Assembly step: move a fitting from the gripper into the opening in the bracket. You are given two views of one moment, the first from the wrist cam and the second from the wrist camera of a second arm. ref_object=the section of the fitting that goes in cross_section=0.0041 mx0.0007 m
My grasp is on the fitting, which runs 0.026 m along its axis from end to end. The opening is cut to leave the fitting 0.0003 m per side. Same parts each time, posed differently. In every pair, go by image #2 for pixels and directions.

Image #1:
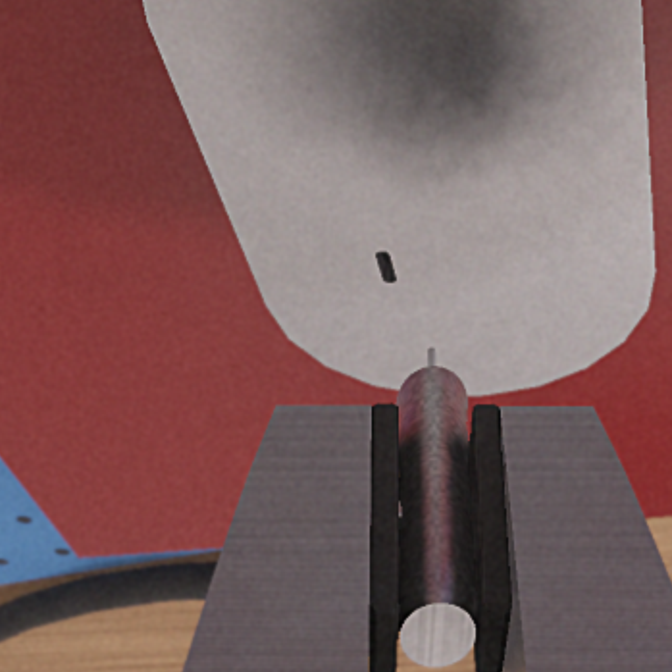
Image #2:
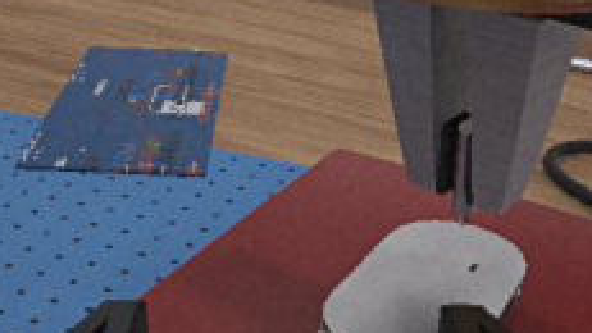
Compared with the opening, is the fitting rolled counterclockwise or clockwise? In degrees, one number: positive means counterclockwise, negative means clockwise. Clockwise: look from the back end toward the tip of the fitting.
-11
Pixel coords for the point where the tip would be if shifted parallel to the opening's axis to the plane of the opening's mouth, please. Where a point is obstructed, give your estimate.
[456, 262]

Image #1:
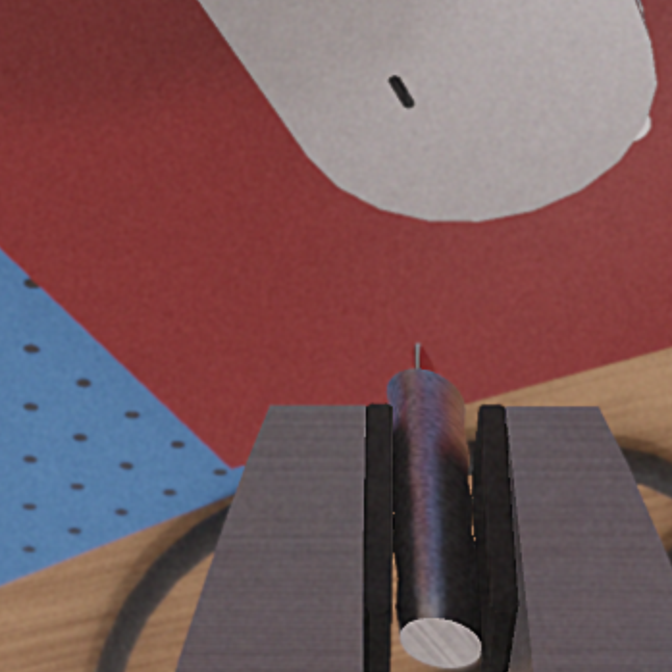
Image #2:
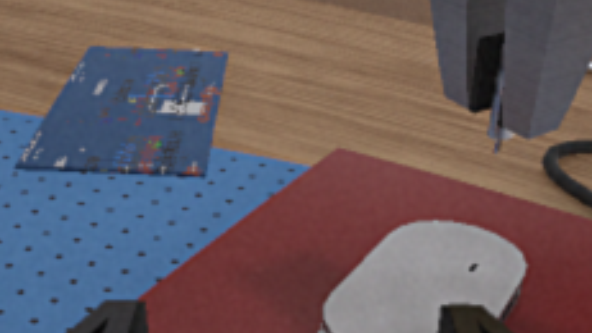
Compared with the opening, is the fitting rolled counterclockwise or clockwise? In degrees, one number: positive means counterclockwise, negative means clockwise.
-2
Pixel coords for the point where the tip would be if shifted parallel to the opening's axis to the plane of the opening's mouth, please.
[475, 264]
